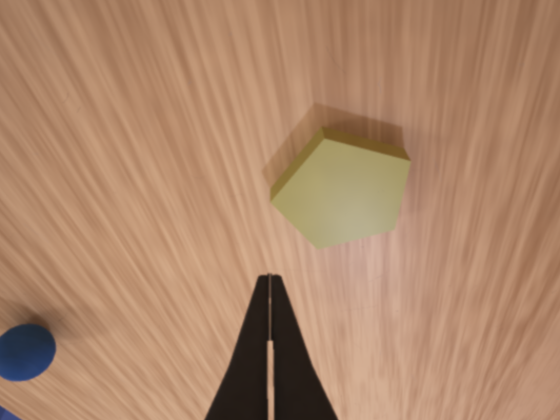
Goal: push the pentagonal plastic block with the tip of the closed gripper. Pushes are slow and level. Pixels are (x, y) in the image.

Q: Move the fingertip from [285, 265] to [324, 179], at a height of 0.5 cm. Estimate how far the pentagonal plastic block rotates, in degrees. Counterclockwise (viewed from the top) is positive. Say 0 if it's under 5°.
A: -22
